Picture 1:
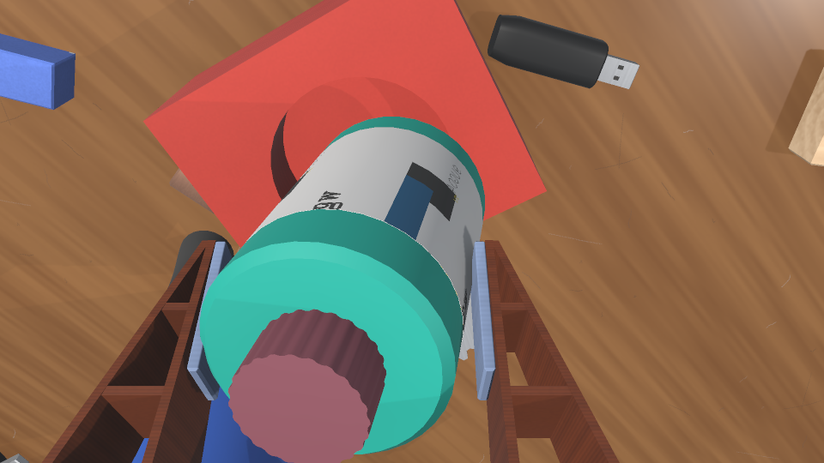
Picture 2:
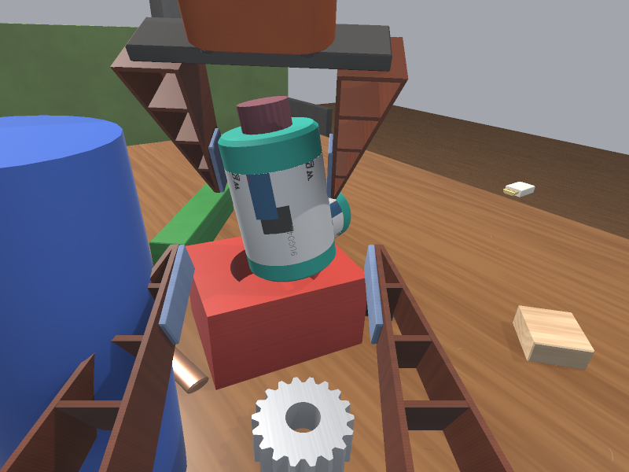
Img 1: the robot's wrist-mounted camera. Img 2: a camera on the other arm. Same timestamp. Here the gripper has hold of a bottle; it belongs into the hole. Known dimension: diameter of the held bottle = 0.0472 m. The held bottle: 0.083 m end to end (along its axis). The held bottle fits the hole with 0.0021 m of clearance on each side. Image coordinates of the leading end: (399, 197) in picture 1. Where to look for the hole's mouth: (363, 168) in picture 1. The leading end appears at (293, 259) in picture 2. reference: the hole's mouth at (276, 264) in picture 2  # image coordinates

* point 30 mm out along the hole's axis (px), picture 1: (354, 217)
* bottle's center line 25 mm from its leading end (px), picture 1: (378, 241)
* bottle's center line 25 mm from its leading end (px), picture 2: (285, 217)
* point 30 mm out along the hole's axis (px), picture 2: (275, 215)
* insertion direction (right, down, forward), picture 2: [-0.03, 0.89, 0.46]
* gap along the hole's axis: 0.72 cm
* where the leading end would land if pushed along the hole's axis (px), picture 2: (293, 270)
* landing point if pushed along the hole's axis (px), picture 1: (399, 186)

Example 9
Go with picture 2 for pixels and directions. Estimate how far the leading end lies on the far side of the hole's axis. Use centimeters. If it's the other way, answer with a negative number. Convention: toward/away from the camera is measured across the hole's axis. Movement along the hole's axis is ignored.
-0.69

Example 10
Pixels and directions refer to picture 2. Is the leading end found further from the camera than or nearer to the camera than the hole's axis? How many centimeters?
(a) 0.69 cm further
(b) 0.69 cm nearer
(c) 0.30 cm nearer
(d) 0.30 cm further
b

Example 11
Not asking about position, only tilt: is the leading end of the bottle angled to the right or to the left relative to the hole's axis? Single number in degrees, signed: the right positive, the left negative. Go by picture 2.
10

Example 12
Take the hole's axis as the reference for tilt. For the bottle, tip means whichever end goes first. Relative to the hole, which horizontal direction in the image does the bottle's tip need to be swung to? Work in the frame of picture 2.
Left

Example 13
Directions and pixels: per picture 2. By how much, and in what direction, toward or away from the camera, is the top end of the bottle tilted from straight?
2° away from the camera

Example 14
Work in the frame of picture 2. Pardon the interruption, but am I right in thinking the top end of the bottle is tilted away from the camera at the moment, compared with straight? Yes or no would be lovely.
Yes

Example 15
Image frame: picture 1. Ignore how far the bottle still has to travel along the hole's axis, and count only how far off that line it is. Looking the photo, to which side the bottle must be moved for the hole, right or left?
Left

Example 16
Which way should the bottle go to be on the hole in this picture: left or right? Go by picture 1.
left
